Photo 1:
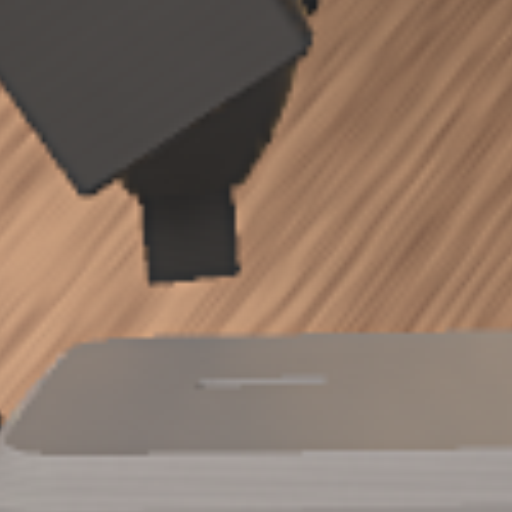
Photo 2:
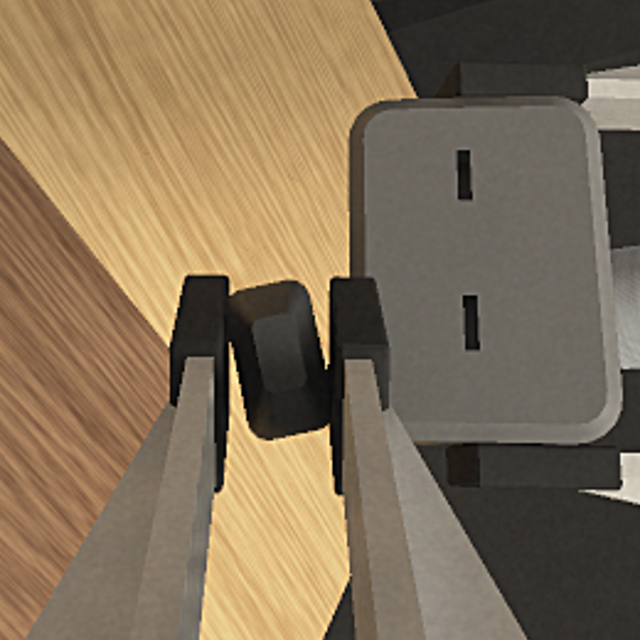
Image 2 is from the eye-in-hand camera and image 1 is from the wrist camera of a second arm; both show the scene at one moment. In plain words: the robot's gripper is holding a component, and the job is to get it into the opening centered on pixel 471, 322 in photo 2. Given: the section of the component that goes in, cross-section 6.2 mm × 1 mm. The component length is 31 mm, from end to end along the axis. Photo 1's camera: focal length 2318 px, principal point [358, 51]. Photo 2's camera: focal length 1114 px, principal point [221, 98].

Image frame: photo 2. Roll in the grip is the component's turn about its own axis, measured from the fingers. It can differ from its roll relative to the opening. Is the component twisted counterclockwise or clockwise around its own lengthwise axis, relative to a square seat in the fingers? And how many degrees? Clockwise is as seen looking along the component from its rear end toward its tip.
13° counterclockwise

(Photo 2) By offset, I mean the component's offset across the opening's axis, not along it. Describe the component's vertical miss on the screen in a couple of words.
Too far down

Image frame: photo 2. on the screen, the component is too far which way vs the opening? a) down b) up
a

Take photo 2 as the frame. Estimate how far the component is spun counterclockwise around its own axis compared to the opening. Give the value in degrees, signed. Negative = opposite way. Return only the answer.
13

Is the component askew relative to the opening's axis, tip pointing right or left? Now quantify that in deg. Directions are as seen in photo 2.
5° left

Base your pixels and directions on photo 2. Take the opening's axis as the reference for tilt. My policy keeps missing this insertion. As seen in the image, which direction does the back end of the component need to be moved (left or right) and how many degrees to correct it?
Left, 5 degrees

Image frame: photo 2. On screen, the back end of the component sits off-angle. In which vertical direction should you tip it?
Up

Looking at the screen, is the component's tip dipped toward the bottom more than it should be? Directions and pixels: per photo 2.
No

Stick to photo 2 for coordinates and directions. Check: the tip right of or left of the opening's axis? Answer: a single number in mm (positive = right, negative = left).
-24.9
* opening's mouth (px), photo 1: [262, 381]
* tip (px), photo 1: [193, 278]
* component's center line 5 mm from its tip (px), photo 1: [187, 206]
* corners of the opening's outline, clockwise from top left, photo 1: [200, 378], [325, 376], [324, 383], [198, 386]
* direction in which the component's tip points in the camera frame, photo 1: [0.07, 0.98, 0.17]
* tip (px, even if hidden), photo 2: [279, 366]
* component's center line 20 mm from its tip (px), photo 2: [279, 358]
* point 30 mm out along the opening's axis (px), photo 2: [490, 283]
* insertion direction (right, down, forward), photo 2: [0.14, 0.32, 0.94]
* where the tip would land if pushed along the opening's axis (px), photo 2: [280, 368]
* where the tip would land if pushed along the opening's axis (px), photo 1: [194, 302]

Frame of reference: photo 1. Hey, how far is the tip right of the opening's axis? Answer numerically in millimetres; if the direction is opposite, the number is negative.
-4.0

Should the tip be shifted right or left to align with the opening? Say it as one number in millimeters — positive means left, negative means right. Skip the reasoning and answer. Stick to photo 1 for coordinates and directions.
-4.0

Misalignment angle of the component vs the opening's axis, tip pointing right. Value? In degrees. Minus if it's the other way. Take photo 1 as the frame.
3
